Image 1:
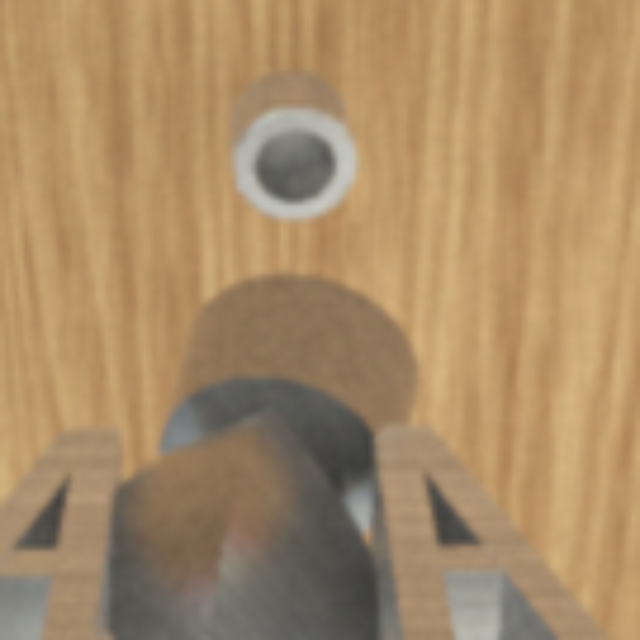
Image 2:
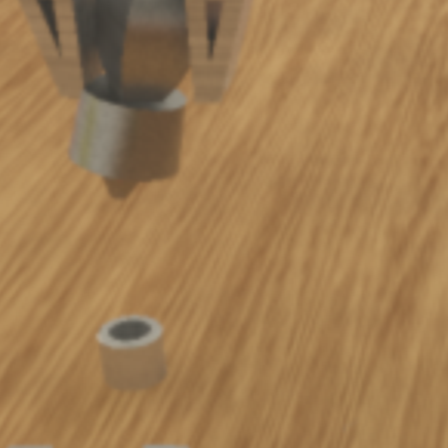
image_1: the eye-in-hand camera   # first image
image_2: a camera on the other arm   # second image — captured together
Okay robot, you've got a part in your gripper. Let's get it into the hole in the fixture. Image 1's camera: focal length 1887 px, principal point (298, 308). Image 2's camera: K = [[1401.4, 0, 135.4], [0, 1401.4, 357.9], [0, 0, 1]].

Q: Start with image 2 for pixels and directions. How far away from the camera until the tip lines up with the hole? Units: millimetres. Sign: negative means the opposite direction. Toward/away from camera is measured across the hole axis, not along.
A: -2.1
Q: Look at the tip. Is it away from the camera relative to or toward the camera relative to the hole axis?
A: Away
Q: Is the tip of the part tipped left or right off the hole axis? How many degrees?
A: Left, 15°
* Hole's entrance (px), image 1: (295, 166)
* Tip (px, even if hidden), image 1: (314, 325)
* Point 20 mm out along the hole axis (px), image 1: (310, 262)
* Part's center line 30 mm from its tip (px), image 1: (249, 552)
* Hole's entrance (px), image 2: (129, 330)
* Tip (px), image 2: (118, 195)
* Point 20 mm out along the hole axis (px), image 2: (117, 237)
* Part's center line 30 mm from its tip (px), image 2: (142, 38)
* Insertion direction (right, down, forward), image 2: [0.11, 0.86, 0.49]
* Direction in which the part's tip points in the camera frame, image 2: [-0.15, 0.87, 0.47]
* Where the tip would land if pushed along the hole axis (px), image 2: (134, 324)
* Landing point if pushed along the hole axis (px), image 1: (292, 187)
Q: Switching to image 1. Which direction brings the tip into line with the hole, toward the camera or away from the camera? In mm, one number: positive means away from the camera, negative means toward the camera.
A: -2.3
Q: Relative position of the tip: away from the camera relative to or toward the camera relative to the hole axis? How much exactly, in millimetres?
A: Away, 2.3 mm
